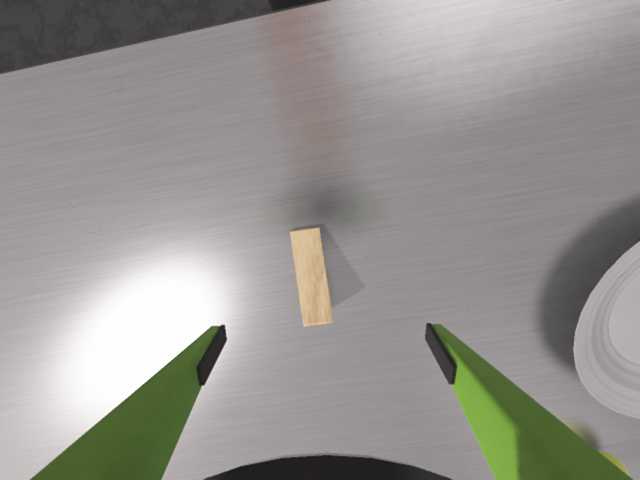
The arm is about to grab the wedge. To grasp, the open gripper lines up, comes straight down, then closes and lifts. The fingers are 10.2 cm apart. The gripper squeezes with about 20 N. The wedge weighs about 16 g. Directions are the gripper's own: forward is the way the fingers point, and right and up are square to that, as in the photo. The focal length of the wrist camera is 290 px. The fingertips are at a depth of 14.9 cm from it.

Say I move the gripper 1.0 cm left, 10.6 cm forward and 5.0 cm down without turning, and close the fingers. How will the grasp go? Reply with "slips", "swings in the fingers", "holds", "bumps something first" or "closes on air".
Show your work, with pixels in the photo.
Open fingertips: (258, 308) and (370, 307)
Their height above the table: 0.3 cm
Way in: clear.
The fingers overlap it by 2.1 cm from their tips.
Width at the pads: 2.4 cm
Once gripped, the pads press on it head-on.
Weight: about 16 g
Center of mass: (313, 285), 2.7 cm horizontally from the middle of where it's gripped
The pads can hold that.
Answer: holds
